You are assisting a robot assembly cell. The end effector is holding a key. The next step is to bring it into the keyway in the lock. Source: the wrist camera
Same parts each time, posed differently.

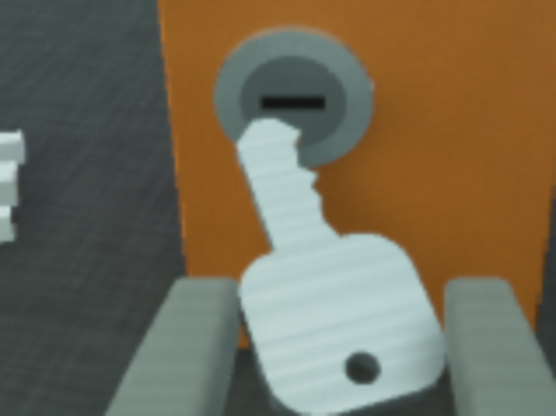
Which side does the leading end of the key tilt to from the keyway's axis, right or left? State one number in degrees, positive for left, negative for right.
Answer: 22.9
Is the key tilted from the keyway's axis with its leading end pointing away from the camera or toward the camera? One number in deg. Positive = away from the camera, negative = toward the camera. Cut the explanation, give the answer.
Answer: -19.0
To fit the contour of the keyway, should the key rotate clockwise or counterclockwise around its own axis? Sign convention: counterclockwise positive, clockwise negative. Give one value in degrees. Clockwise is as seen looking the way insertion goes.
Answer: 5.0
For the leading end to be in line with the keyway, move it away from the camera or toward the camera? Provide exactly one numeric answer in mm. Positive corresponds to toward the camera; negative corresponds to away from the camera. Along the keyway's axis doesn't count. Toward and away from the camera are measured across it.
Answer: -3.4
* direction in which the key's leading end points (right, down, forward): [-0.34, -0.77, 0.53]

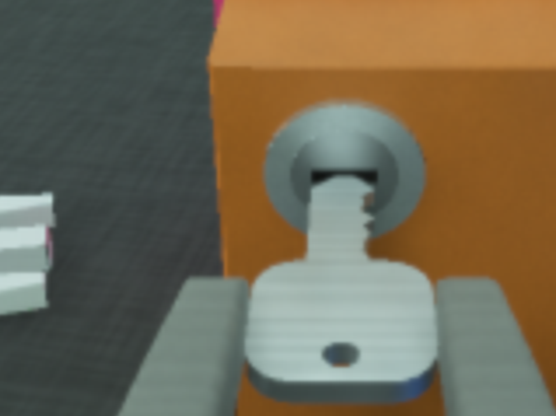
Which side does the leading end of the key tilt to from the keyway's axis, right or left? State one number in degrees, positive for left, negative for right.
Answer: 0.0
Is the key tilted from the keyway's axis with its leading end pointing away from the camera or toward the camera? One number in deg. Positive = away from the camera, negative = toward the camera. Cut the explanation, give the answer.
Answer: 0.0
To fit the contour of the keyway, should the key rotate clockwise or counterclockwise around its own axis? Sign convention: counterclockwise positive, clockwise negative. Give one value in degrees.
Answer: 0.0
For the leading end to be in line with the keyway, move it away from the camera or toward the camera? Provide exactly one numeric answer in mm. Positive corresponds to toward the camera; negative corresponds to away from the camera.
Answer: 0.0
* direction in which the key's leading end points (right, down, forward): [0.00, -0.52, 0.85]

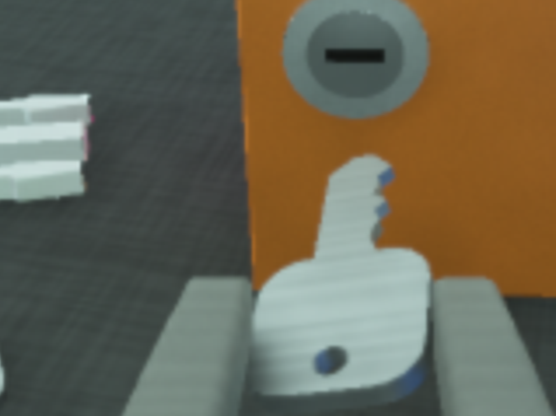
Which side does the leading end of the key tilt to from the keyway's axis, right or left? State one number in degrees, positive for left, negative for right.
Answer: -3.8
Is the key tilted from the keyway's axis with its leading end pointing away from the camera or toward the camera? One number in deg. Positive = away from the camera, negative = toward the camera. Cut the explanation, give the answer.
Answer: -5.0
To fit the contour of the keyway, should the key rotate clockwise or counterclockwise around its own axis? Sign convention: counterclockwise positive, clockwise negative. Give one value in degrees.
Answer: -16.2
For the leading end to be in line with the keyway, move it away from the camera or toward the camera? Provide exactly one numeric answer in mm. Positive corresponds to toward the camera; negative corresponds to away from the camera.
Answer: 3.3
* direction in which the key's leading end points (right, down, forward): [0.10, -0.61, 0.78]

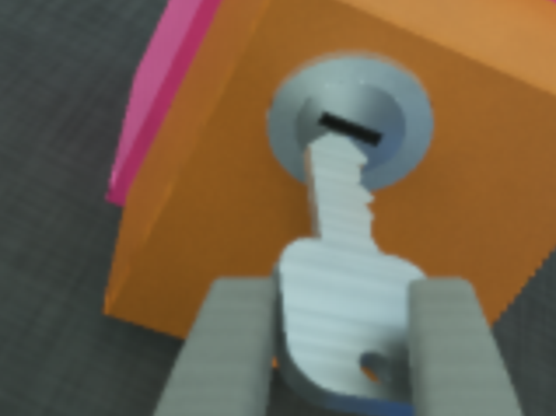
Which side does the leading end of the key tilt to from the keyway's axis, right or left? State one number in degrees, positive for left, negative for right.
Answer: 4.0
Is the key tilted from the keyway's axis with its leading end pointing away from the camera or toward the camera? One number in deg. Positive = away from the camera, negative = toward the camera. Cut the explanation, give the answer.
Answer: -9.3
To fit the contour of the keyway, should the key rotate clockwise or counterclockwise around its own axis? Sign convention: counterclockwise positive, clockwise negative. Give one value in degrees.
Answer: -1.7
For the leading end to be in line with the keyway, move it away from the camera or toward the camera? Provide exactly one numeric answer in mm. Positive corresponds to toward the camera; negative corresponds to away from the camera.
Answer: 0.1
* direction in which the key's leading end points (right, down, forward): [-0.12, -0.71, 0.69]

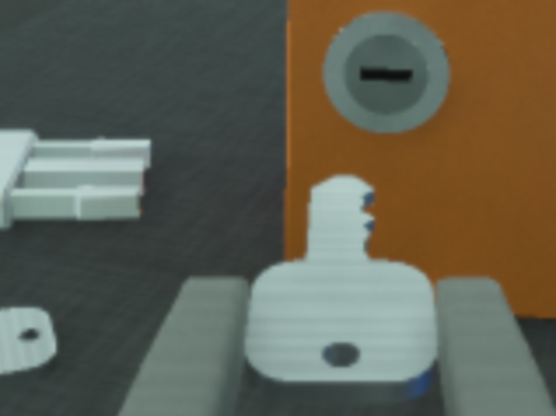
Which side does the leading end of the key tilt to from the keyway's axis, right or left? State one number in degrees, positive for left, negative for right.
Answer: 6.9
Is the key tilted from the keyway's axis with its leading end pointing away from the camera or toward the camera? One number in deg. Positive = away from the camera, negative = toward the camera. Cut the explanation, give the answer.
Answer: -5.9
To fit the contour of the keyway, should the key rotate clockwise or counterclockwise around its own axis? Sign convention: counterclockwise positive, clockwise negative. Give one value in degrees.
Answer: -1.4
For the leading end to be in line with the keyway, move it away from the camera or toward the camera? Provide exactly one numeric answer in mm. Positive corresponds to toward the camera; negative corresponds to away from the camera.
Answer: -0.2
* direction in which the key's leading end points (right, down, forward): [0.00, -0.52, 0.85]

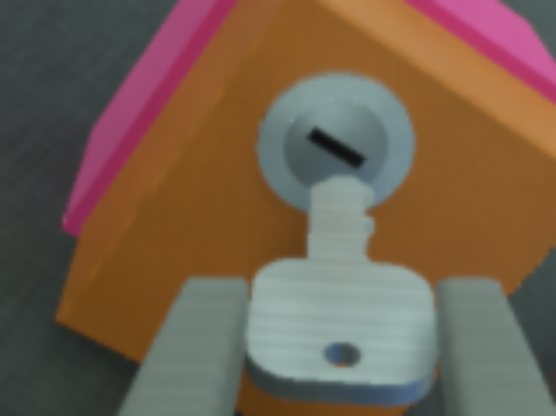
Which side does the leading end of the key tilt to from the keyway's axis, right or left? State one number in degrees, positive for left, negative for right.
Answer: -5.2
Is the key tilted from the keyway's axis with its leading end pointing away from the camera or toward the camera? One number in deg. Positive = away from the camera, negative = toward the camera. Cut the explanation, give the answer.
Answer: -3.9
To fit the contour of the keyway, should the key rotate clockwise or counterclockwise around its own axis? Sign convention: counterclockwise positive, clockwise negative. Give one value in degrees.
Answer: -31.1
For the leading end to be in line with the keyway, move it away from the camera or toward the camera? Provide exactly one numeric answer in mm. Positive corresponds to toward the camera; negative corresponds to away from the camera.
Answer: 1.9
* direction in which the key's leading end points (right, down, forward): [0.00, -0.52, 0.85]

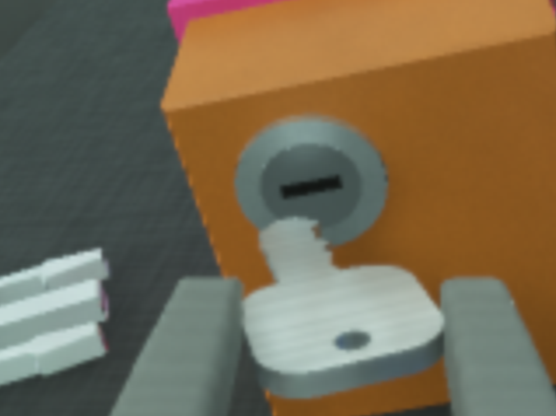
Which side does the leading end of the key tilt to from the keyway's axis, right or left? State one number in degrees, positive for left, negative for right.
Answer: 13.6
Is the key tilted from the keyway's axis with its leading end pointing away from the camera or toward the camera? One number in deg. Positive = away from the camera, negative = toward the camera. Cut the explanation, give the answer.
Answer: 13.6
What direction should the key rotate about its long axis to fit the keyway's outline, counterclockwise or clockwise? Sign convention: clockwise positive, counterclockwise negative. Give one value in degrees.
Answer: -8.2
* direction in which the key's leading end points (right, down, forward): [-0.26, -0.32, 0.91]

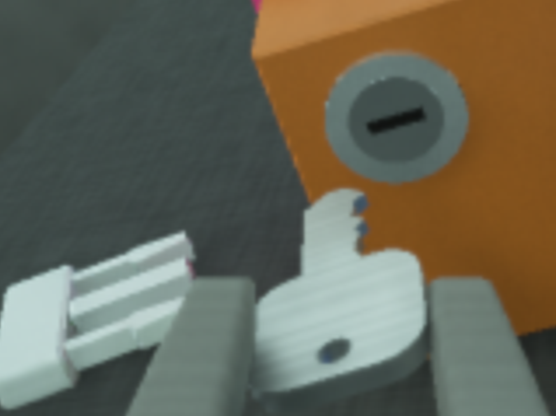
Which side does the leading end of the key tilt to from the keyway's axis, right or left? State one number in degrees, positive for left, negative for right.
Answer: 0.6
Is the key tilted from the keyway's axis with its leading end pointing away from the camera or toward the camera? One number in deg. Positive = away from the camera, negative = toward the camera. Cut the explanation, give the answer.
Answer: 2.2
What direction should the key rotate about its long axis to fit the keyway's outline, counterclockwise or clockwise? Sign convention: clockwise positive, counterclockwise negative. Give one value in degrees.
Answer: 2.5
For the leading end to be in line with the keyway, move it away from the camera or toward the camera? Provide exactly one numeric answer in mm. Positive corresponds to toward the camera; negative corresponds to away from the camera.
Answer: 0.2
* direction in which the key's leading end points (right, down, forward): [-0.02, -0.45, 0.89]
